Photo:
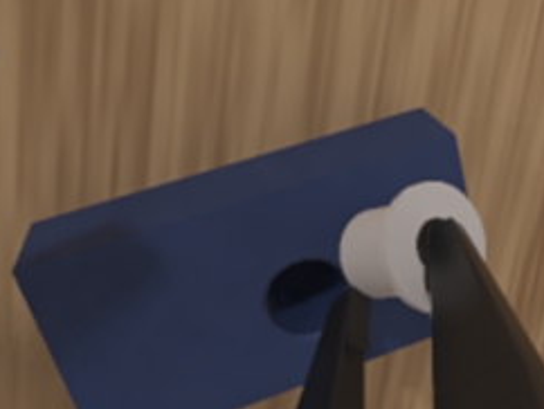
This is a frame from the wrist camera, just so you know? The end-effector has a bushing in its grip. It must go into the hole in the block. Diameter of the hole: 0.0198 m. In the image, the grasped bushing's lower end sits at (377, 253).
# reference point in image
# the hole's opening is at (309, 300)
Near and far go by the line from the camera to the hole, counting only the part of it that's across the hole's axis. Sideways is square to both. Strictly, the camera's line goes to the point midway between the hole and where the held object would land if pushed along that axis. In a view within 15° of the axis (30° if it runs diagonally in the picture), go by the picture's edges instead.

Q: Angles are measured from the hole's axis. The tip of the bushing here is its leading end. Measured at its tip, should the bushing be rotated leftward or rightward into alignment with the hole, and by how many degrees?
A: Rightward, 30°
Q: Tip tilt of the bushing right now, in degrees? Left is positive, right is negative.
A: +30°
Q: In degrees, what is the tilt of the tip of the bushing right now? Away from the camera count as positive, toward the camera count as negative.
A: +16°
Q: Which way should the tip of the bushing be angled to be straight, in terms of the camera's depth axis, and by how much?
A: Toward the camera, 16°
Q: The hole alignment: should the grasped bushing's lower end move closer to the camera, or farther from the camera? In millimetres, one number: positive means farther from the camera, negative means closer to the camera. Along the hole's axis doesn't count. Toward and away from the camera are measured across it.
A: 10
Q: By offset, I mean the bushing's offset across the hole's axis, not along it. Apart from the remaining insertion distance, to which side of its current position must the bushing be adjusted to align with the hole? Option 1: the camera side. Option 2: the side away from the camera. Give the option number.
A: 2
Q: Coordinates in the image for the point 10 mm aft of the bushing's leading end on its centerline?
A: (404, 250)
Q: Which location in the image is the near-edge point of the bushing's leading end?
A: (354, 217)
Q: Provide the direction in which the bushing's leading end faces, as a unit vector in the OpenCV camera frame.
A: [-0.63, 0.16, 0.76]
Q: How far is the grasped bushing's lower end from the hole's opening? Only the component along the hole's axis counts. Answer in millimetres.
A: 12 mm
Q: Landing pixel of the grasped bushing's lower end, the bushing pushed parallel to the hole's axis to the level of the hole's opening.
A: (364, 232)
